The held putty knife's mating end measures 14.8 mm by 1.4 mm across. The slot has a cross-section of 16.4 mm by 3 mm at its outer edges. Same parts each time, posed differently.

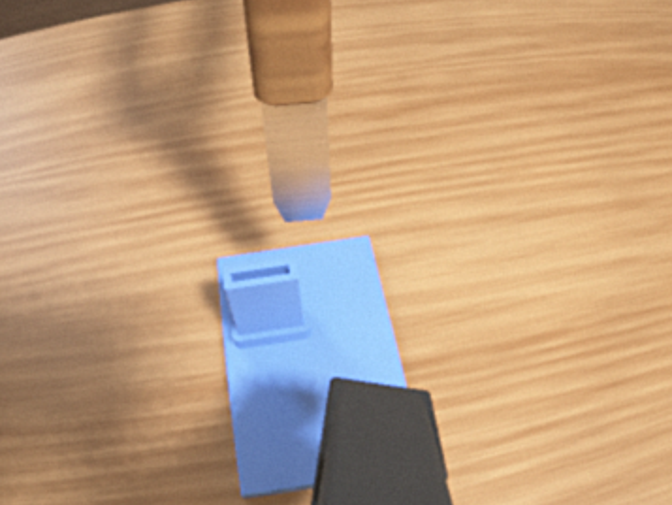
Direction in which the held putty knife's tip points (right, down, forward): [-0.02, 0.65, 0.76]

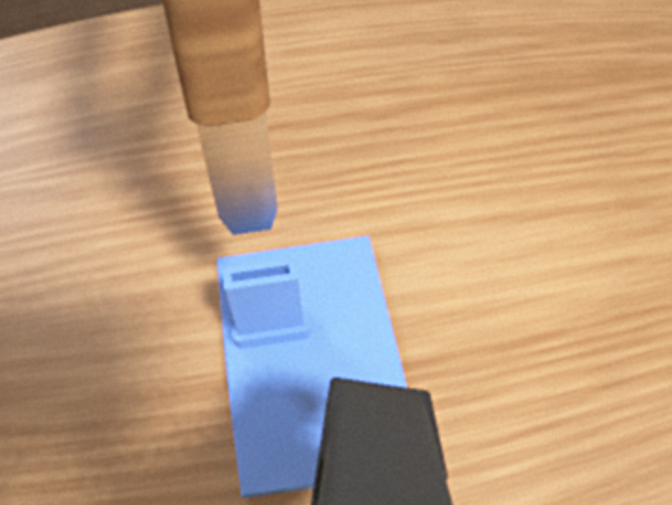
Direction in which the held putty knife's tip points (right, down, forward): [-0.02, 0.59, 0.80]
